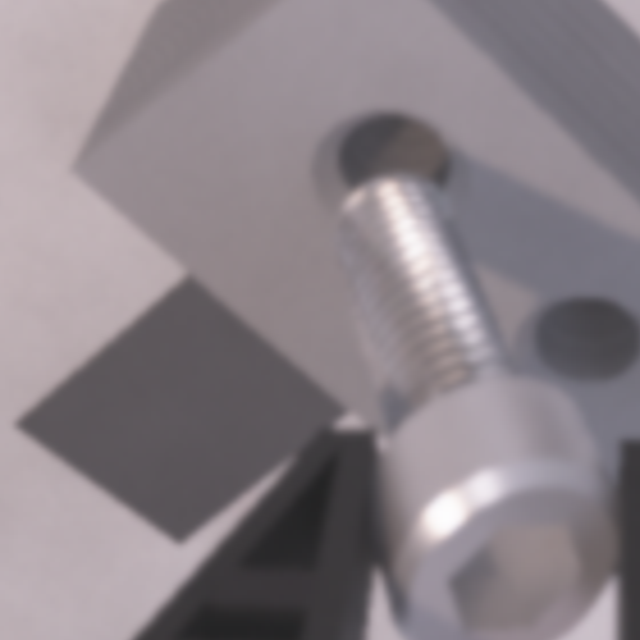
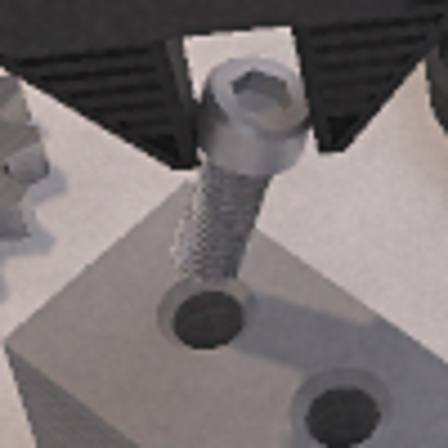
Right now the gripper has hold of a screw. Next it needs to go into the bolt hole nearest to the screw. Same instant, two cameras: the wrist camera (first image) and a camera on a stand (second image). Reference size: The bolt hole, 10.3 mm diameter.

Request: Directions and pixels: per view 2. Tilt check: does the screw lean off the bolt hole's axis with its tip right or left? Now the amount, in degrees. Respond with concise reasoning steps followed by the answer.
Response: Tip at (205, 261)
30 mm back along its center line: (254, 117)
If it were straight, that would be at (172, 126)
The difference has a component of 81.7 px right
At about 7.52 px/mm, that's 81.7 / 7.52 = 10.9 mm
Its back end leans asin(10.9 / 30) = 21° that way, so its tip points left
Answer: left, 21°

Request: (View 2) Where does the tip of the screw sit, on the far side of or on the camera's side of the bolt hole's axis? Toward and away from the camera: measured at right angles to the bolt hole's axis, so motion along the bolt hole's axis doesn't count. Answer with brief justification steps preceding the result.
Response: View 2: tip at (205, 261), bolt hole at (206, 312)
View 1: tip at (390, 223), bolt hole at (391, 177)
Let g be the gap along the axis, d the offset away from view 2's camera, and s the offset to the right in view 2
s ≈ 1.6 mm
In view 2 it looks 6.9 mm out along the axis: 0.61 g + 0.79 d = 6.9
In view 1 it looks 3.5 mm out along the axis: 0.65 g - 0.72 d - 0.26 s = 3.5
Solving: g = 8.5 mm, d = 2.2 mm
Answer: far side
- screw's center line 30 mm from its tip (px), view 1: (493, 516)
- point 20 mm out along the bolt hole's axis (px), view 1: (353, 354)
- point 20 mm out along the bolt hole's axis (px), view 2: (185, 225)
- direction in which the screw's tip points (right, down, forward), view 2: [-0.29, 0.68, 0.68]
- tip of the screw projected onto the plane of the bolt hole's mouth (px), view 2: (214, 297)
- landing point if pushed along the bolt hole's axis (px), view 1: (404, 155)

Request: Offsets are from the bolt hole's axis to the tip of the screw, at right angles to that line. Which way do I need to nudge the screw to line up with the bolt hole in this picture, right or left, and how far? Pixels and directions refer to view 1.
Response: Left, 0.8 mm

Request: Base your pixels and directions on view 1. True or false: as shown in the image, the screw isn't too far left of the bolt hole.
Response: True

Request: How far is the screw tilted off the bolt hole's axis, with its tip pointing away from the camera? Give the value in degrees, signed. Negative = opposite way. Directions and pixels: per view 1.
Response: 7
